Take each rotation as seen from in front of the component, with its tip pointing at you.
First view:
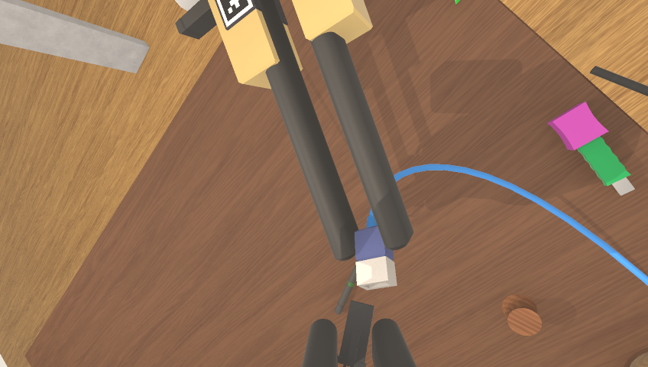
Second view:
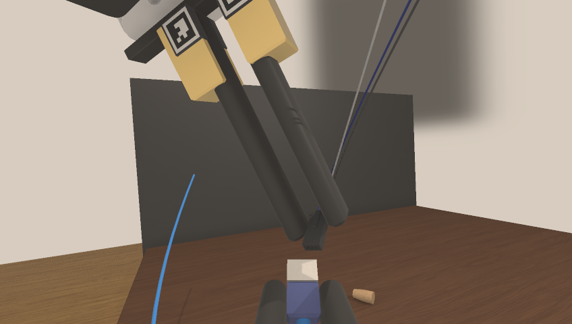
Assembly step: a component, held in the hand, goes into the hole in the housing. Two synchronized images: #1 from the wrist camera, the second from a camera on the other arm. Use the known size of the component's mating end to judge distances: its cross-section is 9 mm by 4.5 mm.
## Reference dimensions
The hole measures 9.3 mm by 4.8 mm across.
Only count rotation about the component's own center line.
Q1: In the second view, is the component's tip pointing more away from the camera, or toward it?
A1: Toward
